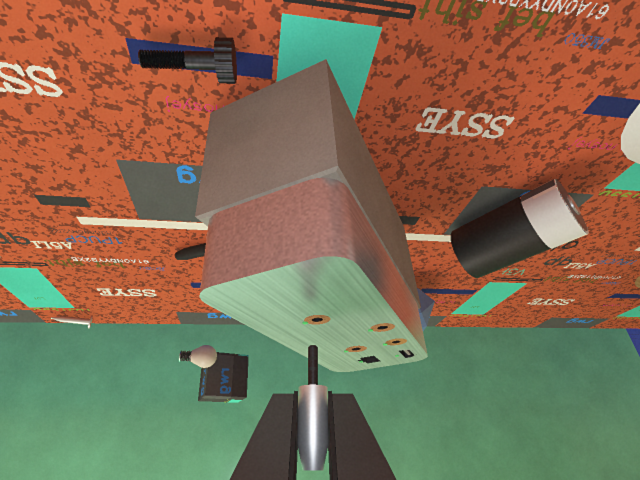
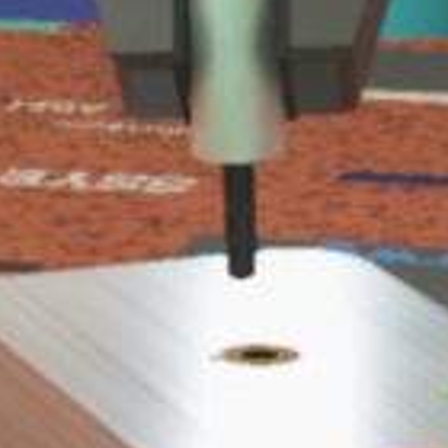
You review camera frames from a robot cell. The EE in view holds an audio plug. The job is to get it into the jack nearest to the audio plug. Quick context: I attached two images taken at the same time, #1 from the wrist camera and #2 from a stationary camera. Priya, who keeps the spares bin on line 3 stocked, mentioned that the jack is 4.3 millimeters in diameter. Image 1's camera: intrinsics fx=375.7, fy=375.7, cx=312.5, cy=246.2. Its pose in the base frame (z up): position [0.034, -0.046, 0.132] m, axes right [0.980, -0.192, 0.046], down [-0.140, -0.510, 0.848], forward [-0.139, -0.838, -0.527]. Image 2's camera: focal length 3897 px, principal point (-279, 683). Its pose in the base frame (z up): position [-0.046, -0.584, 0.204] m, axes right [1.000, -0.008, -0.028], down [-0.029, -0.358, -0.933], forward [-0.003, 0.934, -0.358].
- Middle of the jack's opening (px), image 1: (317, 319)
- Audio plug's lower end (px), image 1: (312, 345)
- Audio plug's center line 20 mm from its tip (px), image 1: (312, 407)
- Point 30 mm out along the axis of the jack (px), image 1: (322, 408)
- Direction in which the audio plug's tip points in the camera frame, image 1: [0.00, -0.86, 0.51]
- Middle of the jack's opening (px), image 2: (259, 355)
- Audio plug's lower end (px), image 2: (241, 278)
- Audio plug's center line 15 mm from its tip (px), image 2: (238, 142)
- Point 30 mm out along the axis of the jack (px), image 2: (265, 84)
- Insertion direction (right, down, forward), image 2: [0.03, 0.93, 0.36]
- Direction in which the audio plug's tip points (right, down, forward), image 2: [0.08, 0.93, 0.36]
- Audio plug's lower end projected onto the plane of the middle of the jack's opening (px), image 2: (240, 358)
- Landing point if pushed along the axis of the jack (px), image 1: (311, 321)

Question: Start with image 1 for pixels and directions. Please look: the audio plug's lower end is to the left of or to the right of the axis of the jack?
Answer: Left

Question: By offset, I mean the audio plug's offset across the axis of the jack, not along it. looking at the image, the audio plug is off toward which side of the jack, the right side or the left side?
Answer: the left side

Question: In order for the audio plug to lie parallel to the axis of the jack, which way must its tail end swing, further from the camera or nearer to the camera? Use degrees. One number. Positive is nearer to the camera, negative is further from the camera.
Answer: 1

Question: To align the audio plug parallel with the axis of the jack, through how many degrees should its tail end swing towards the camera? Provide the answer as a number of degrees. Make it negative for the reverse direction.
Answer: 1

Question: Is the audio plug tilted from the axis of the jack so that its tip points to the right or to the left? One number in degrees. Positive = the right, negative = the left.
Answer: 3

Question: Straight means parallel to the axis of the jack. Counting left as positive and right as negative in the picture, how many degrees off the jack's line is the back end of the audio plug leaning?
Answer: 3°

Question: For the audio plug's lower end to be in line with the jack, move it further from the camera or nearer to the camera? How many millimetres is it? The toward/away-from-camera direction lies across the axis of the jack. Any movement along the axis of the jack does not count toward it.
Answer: 1.3 mm nearer
